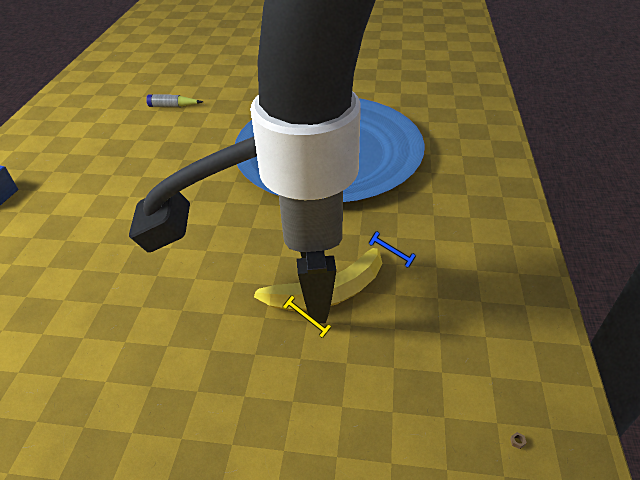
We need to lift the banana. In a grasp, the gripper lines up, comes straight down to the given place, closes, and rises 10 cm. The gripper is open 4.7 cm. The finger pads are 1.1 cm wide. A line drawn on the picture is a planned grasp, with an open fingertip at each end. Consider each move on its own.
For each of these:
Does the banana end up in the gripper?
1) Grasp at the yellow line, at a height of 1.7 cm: No.
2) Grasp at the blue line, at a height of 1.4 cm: No.
